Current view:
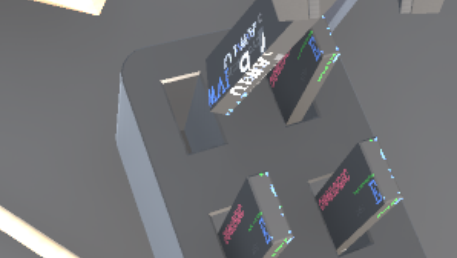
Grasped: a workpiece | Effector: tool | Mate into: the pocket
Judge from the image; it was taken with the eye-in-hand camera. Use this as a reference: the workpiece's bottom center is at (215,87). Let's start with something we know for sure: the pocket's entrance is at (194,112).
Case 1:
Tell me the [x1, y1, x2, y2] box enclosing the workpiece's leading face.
[206, 62, 225, 114]

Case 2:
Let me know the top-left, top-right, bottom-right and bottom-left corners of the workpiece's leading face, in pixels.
(206,62), (220,65), (225,114), (210,111)

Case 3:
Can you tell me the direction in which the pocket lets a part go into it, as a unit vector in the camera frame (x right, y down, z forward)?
[-0.35, 0.41, 0.84]

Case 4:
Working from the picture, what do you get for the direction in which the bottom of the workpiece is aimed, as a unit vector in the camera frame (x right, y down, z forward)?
[-0.61, 0.51, 0.60]

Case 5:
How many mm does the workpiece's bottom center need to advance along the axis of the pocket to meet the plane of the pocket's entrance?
10.3 mm

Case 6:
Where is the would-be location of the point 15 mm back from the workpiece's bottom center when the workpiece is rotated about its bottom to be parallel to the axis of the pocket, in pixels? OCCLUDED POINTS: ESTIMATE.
(225,59)

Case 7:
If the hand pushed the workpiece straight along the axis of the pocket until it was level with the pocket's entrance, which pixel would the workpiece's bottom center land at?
(210,105)

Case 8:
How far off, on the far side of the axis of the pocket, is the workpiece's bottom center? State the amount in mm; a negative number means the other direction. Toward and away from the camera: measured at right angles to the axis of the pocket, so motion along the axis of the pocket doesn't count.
3.0

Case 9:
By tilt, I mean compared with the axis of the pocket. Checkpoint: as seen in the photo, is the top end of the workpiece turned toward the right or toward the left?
right

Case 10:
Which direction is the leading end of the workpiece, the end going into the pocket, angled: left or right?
left

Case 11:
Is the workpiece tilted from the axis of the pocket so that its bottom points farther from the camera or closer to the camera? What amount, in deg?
14 degrees closer

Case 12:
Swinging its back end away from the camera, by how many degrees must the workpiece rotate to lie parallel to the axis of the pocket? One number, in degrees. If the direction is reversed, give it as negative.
-14

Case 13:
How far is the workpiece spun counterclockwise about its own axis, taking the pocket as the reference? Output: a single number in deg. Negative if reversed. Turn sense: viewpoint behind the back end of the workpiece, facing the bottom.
-17
